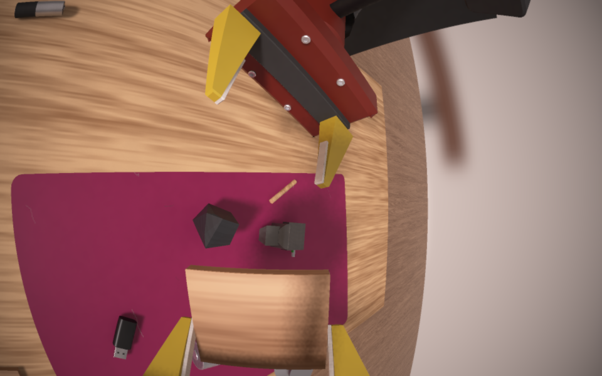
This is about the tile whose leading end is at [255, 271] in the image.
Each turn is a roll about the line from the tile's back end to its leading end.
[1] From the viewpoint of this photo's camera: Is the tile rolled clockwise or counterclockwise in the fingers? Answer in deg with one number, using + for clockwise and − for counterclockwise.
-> 0
